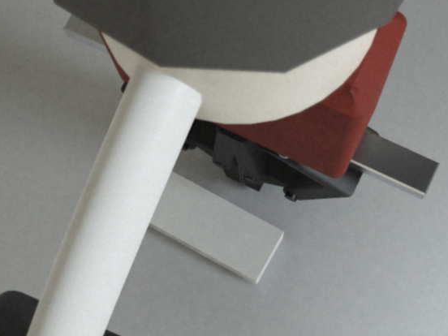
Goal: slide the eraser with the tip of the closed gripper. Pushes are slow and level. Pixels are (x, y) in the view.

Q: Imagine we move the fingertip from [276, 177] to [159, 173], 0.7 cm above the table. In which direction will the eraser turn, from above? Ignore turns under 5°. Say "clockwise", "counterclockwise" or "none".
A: counterclockwise
